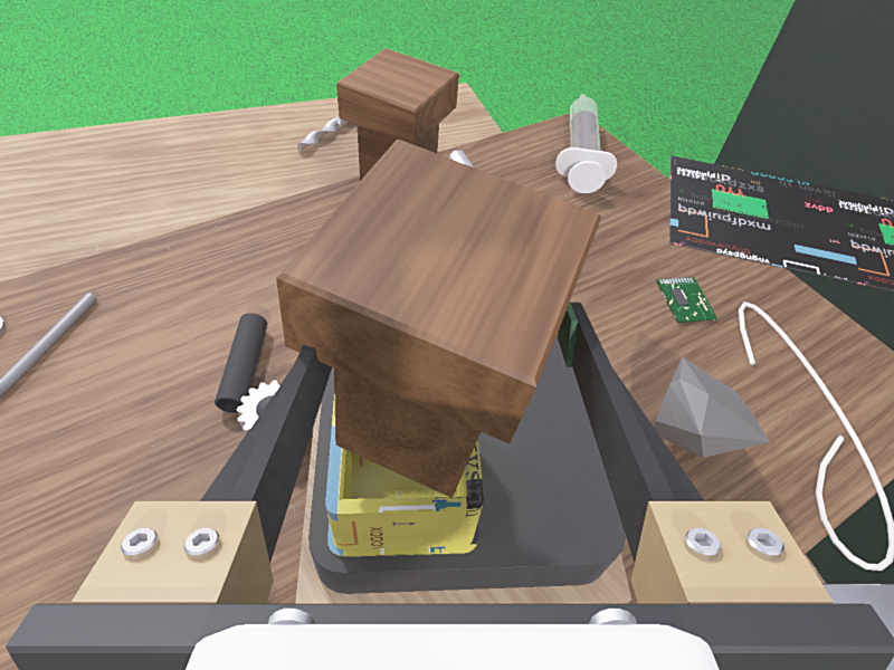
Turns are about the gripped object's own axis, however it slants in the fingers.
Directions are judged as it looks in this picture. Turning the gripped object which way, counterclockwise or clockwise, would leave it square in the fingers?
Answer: counterclockwise

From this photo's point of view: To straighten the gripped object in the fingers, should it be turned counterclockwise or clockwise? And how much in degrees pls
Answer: counterclockwise, 22 deg
